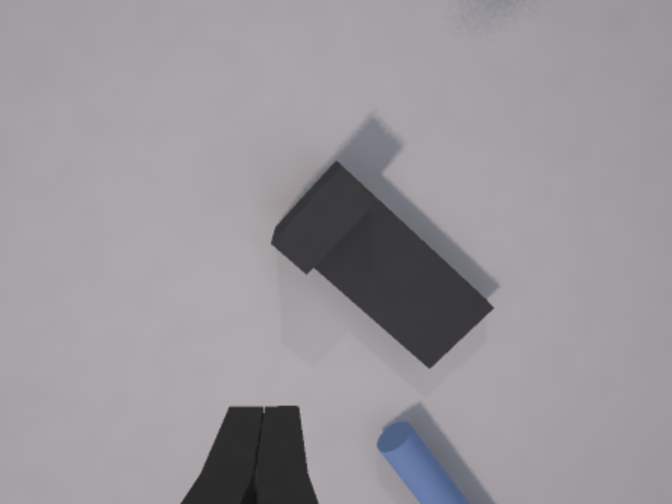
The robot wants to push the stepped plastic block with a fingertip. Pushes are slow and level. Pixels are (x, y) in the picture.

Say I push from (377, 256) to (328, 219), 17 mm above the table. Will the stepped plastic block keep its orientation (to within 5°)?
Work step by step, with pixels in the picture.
In the picture, it goes mostly left.
The center of mass is at (369, 255).
The push's line passes through the center of mass.
Pushing left, through the center of mass, slides it with almost no turn.
Answer: Yes
